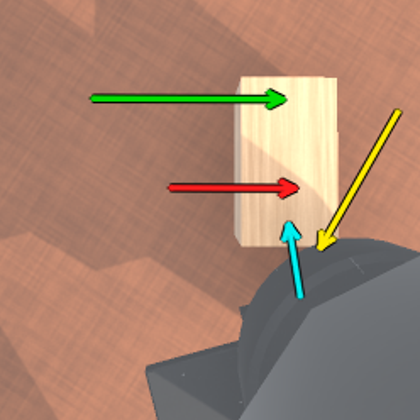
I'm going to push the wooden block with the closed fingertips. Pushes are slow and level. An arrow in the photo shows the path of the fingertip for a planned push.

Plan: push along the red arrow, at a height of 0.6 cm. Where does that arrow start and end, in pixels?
From (171, 187) to (294, 188)

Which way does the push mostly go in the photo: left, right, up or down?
right

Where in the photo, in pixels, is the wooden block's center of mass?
(280, 163)

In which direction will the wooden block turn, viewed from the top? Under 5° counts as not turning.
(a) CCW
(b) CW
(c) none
a
